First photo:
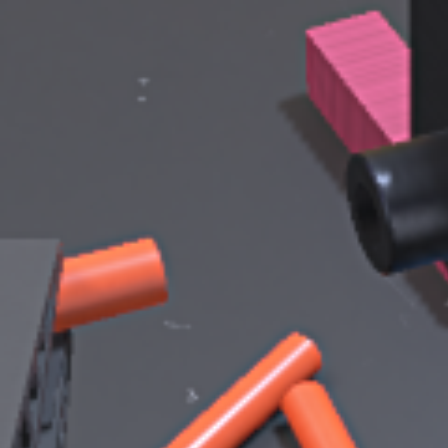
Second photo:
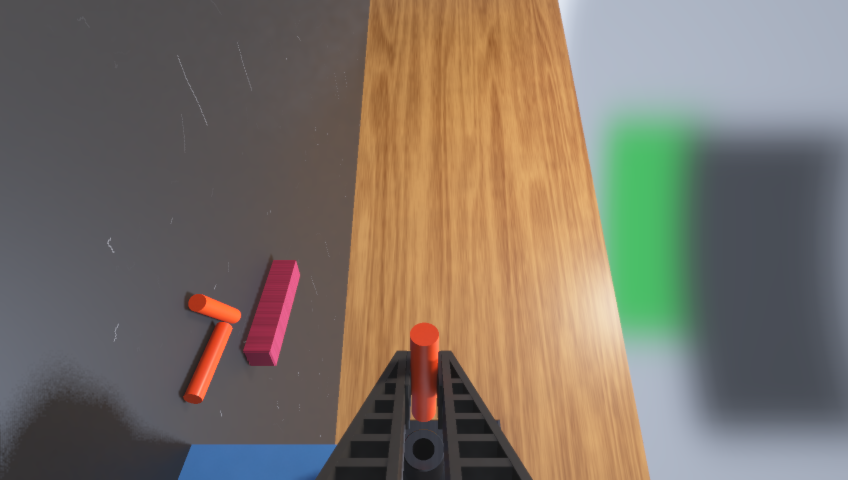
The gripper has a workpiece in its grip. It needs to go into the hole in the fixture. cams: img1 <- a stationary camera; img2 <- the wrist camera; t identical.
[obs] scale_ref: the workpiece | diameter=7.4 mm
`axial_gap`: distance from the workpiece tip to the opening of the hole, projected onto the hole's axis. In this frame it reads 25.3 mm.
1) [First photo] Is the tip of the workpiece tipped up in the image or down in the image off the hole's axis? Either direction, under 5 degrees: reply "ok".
ok
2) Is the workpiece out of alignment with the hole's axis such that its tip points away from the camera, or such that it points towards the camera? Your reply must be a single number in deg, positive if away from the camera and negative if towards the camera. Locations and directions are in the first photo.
0
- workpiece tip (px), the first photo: x=156, y=271
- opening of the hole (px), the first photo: x=367, y=215
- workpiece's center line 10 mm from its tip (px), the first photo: x=70, y=293
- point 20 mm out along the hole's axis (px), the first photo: x=202, y=259
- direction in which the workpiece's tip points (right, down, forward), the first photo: [0.93, -0.24, 0.28]
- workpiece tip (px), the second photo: x=423, y=410
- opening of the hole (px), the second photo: x=423, y=449
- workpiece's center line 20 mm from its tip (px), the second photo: x=424, y=373
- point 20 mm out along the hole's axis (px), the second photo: x=423, y=419
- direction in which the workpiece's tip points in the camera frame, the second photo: [-0.01, 0.76, 0.65]
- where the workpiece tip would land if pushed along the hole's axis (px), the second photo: x=423, y=449
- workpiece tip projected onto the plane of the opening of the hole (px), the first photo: x=367, y=215
